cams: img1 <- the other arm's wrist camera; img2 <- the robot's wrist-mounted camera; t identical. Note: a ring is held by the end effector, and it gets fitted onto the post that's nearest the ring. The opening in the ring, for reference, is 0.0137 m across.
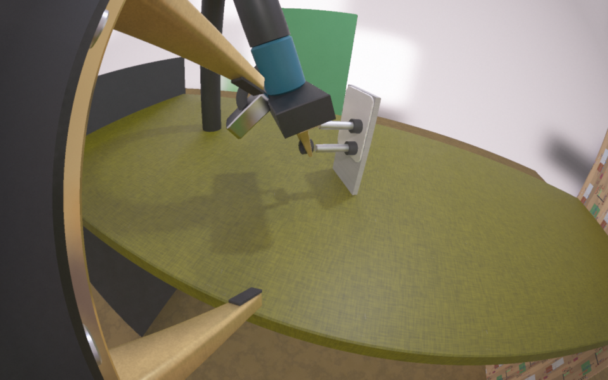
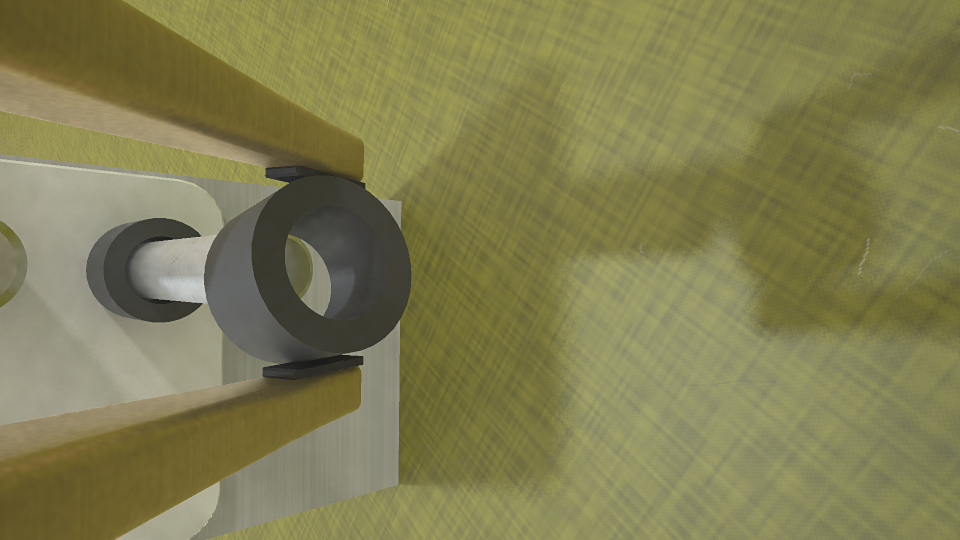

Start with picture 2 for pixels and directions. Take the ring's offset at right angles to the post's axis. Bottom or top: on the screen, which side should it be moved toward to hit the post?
top
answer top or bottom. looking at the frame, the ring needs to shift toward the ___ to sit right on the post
top
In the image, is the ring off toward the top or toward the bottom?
Bottom
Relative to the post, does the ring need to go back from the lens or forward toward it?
Back from the lens, 3 mm.
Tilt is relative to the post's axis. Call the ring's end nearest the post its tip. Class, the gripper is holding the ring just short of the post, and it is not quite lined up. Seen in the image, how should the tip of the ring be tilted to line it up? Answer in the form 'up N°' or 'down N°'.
up 11°
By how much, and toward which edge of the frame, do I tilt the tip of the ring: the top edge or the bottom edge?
11° toward the top edge
